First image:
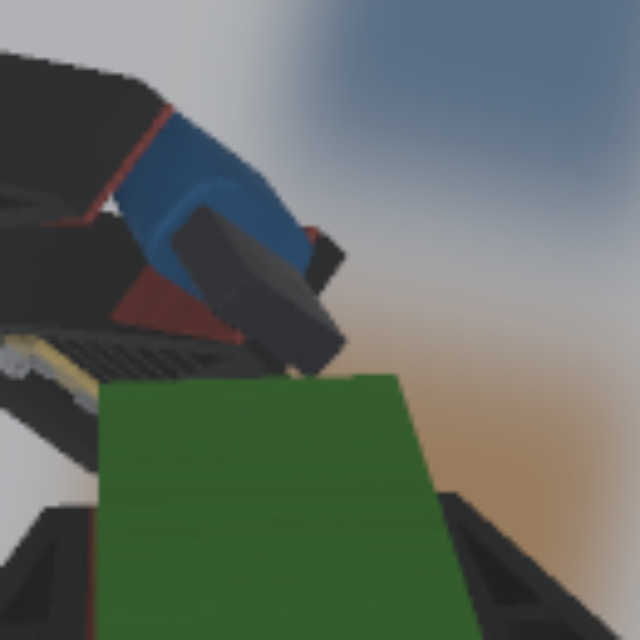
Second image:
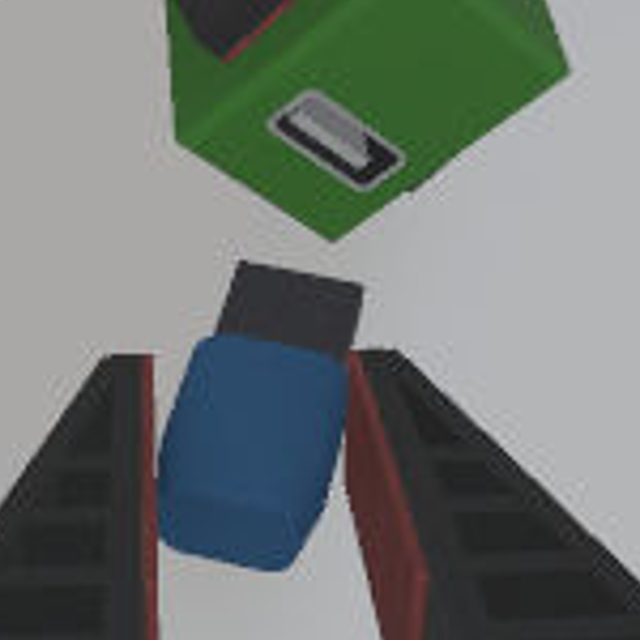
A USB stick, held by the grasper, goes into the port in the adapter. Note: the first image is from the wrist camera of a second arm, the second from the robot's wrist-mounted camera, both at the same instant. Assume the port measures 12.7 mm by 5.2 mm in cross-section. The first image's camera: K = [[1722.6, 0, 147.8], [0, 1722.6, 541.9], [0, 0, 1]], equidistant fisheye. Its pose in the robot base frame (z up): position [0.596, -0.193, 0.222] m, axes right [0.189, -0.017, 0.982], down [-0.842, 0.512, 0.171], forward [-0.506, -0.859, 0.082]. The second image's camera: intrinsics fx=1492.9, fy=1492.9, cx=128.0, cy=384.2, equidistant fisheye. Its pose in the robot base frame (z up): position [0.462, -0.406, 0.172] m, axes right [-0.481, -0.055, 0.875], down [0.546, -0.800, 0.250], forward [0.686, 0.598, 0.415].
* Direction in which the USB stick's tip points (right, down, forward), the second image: [0.28, -0.72, 0.63]
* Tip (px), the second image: (300, 287)
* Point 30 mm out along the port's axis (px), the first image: (225, 335)
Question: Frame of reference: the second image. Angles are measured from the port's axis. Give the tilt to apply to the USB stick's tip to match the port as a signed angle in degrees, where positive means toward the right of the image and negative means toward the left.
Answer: -17°
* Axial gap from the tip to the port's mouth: 10 mm
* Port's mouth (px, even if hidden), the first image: (247, 497)
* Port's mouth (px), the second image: (338, 141)
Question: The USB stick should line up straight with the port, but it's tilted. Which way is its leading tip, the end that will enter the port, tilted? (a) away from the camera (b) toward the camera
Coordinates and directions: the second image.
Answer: a
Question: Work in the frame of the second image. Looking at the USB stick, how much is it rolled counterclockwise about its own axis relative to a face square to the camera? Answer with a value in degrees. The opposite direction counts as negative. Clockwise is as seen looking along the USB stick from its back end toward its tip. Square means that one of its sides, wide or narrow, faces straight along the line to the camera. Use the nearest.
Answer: 8
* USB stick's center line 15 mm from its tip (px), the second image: (264, 404)
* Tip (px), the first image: (282, 329)
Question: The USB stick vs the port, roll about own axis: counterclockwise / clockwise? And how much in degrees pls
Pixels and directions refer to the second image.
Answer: 43° counterclockwise
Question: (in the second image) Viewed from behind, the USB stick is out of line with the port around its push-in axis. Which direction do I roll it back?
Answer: Clockwise
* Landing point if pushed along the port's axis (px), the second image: (290, 212)
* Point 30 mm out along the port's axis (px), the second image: (380, 397)
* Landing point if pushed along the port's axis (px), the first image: (294, 383)
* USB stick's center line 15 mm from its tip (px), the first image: (222, 237)
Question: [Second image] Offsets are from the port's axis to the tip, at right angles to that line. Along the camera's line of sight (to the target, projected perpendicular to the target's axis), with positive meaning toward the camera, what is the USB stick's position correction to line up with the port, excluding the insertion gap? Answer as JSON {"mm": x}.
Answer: {"mm": 9}
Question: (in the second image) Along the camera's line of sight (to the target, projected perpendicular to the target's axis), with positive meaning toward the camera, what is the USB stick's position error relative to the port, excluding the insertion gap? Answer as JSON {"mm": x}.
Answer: {"mm": -9}
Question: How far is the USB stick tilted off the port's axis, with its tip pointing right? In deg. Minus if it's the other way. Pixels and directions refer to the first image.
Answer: 14
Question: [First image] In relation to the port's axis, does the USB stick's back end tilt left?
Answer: Yes
